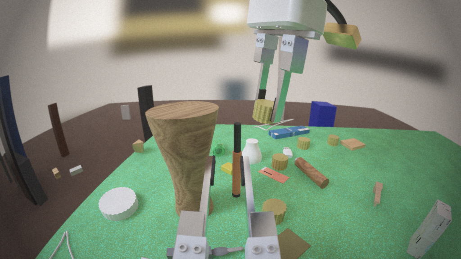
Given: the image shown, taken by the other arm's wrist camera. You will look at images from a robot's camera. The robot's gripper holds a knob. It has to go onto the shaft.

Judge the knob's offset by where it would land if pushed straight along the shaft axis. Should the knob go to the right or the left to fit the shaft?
It should go to the left.
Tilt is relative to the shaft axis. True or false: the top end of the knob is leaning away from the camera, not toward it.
False
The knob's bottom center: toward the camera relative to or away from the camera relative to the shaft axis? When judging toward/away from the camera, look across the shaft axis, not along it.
Away
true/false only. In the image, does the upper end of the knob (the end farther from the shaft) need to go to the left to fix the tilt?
true
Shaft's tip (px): (237, 123)
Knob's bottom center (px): (264, 118)
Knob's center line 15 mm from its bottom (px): (266, 106)
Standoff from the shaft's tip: 2.6 mm
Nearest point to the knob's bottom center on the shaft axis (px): (237, 121)
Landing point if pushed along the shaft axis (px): (264, 120)
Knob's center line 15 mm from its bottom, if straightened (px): (265, 106)
